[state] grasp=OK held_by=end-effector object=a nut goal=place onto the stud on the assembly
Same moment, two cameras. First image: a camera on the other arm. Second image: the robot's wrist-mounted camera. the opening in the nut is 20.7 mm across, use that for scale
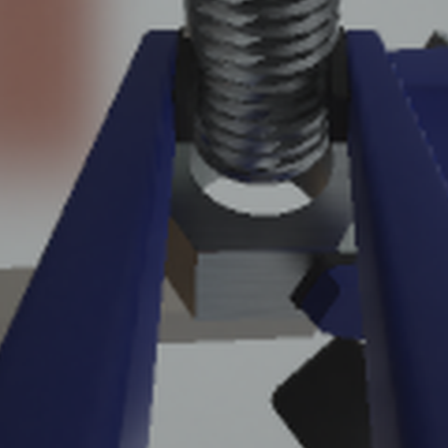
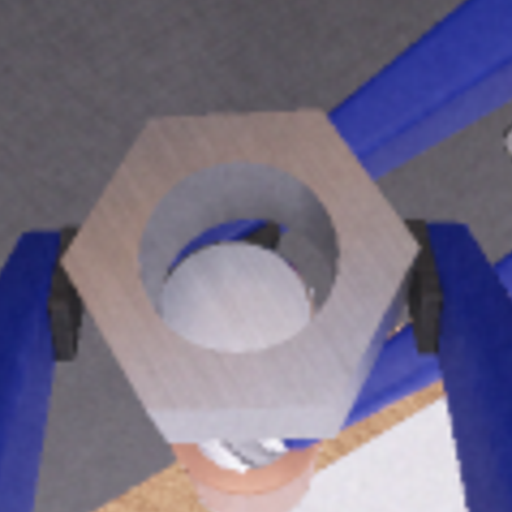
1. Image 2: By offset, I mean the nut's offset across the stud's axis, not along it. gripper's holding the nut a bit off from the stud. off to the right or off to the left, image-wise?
to the right

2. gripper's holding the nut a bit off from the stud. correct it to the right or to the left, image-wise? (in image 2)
to the left

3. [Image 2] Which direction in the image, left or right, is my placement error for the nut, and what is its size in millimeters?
Right, 1.8 mm

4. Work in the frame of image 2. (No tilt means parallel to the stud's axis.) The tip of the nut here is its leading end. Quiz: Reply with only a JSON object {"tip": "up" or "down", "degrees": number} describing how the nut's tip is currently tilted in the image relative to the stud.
{"tip": "down", "degrees": 2}

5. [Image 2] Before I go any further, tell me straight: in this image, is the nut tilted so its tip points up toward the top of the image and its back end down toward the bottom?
No

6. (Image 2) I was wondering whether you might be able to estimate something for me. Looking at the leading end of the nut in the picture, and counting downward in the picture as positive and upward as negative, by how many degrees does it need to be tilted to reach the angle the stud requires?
-2°

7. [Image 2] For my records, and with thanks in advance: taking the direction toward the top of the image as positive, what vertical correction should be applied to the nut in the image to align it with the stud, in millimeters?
-1.2 mm

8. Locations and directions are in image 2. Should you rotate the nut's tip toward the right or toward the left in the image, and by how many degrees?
Toward the left, 3°
